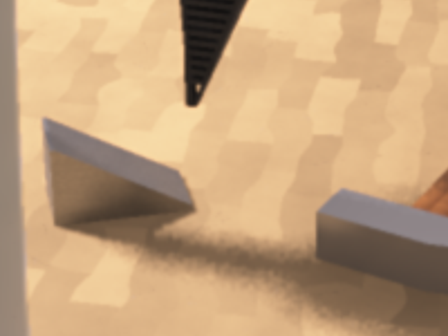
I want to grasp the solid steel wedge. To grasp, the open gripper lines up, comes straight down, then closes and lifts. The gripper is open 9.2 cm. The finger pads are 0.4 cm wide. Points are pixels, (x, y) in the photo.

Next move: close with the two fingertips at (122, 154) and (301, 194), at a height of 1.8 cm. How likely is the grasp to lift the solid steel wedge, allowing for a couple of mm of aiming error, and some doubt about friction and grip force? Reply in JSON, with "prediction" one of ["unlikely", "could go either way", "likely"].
{"prediction": "unlikely"}
